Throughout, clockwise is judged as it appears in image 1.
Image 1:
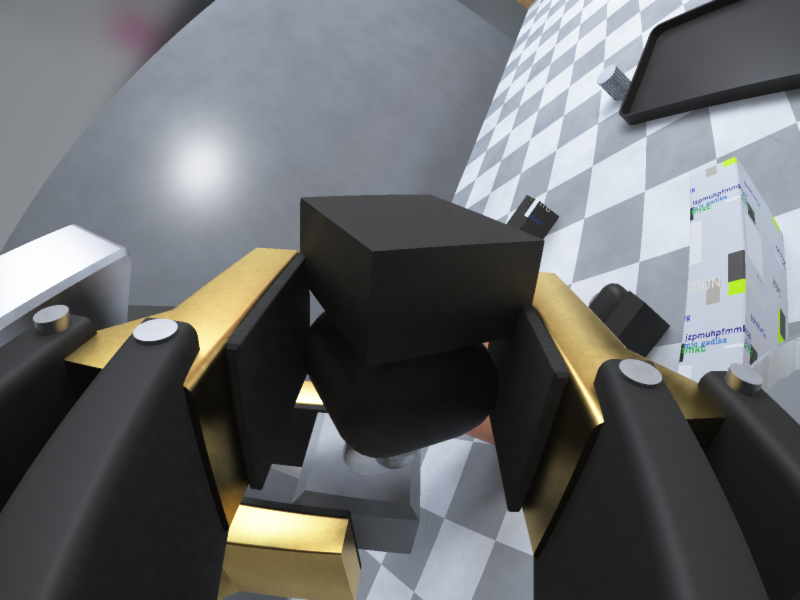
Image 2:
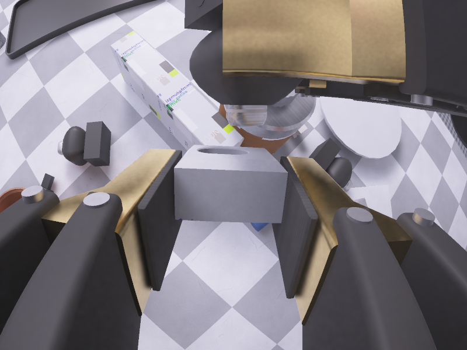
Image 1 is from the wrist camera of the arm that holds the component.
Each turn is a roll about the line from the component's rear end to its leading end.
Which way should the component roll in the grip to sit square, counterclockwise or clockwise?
clockwise
